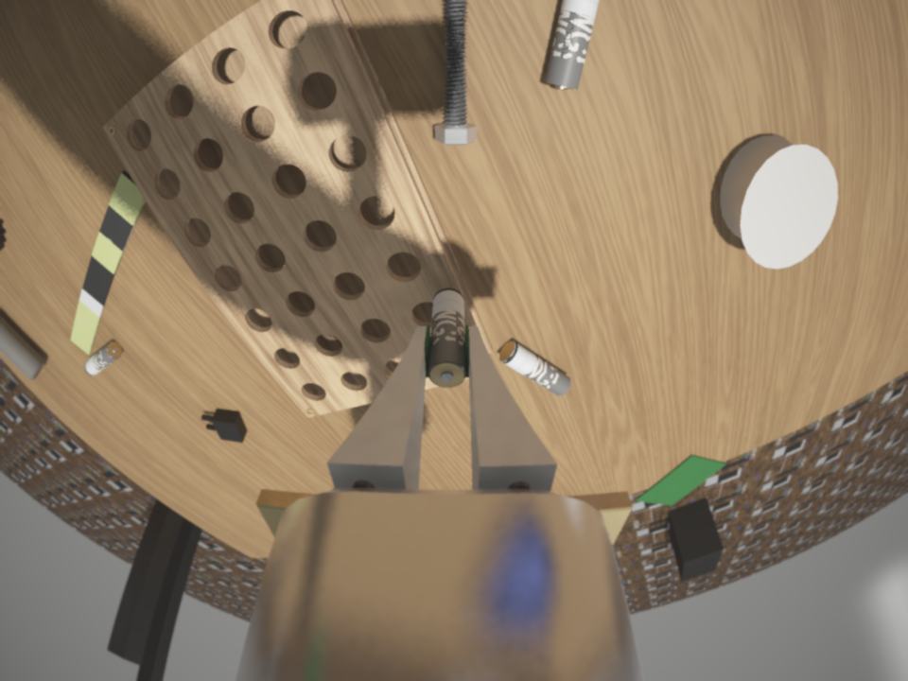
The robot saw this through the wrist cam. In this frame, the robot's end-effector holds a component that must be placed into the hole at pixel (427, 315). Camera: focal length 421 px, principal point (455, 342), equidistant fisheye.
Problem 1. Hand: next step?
Shift the component 9.9 mm left and 14.9 mm away from the camera. Then guide it straight in.
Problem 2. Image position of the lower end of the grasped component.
(448, 300)
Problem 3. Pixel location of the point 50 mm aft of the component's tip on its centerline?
(447, 375)
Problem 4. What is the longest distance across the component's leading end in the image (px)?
30 px
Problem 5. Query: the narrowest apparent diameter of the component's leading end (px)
25 px
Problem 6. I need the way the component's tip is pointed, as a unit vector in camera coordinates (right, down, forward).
[0.00, -0.65, 0.76]
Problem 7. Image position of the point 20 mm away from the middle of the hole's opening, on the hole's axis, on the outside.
(425, 340)
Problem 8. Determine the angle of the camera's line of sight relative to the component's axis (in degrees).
34.5 deg
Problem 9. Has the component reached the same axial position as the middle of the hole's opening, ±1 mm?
No
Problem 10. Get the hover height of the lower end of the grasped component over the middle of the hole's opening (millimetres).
7.3 mm
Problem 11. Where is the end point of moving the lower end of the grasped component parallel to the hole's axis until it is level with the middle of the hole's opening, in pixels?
(448, 291)
